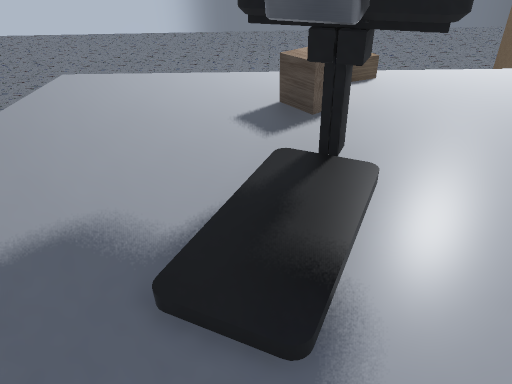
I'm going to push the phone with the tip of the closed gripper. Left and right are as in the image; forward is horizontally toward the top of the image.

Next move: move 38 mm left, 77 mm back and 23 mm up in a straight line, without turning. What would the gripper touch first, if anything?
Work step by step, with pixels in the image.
Path of the gripper's tip: (331, 151) to (290, 175)
Height above the table: 5 mm to 27 mm
After 7 mm, a finger hits the phone at (323, 154).
Answer: The phone
